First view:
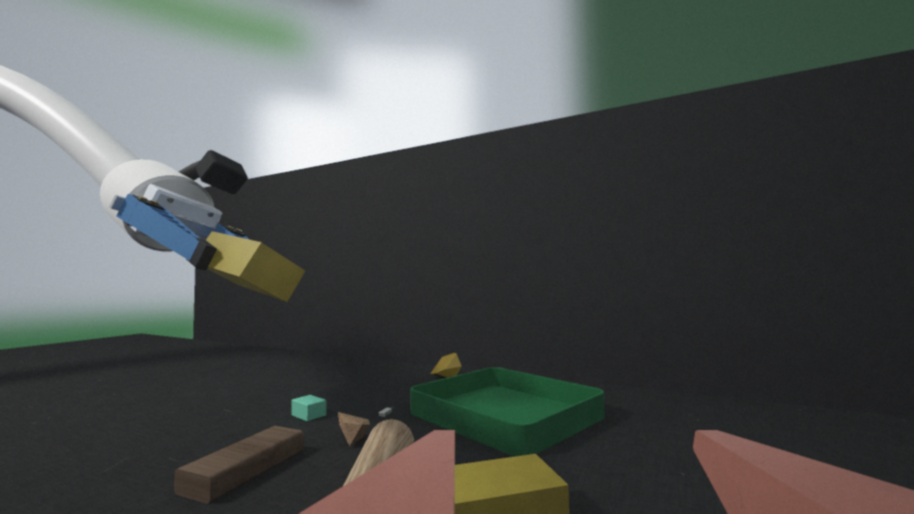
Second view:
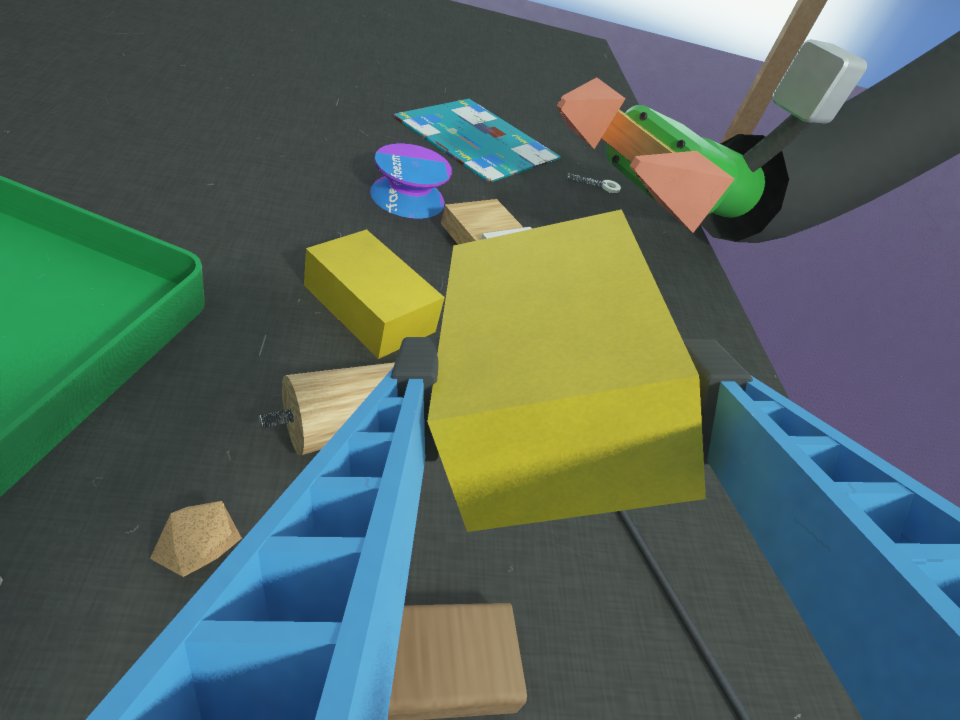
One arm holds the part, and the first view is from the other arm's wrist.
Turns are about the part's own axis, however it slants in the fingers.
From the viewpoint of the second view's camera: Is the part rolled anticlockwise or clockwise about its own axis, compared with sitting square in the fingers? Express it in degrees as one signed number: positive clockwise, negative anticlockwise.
-14

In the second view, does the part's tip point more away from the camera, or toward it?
away

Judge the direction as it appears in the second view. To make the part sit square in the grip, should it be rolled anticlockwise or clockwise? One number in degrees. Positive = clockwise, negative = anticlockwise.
14

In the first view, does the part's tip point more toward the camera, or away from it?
toward
